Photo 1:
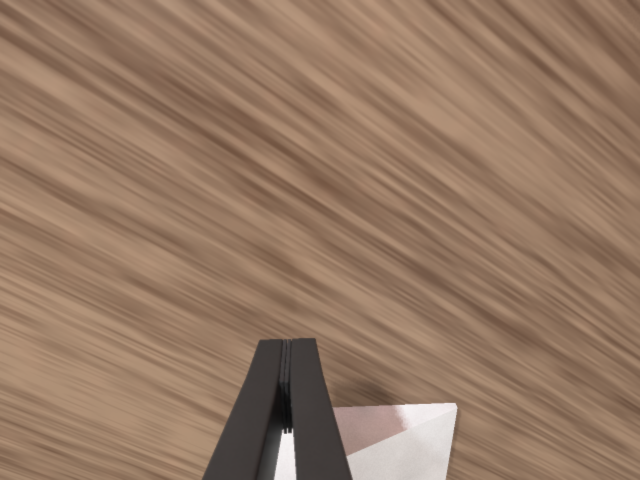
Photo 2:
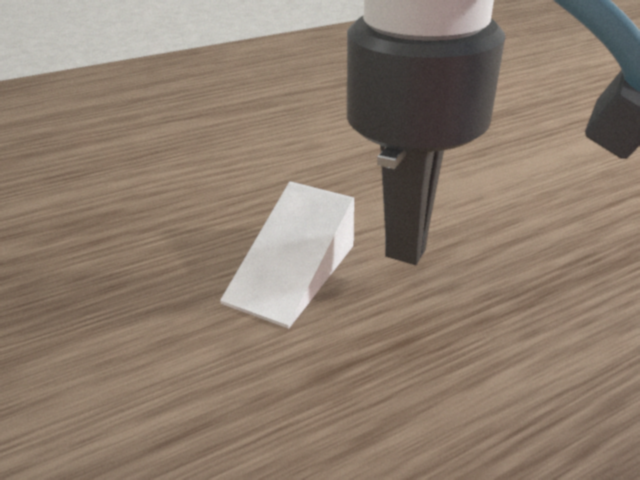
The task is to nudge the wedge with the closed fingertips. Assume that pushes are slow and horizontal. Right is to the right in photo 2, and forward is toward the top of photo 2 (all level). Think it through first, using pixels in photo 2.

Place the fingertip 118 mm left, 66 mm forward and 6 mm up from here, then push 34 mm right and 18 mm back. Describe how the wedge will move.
Center of mass: (299, 245)
Path: (243, 197) to (285, 209)
Looking along the push, its line passes 17 mm left of the center of mass.
Pushing on the left turns it clockwise.
Answer: It slides, and turns clockwise by about 10° (seen from above).
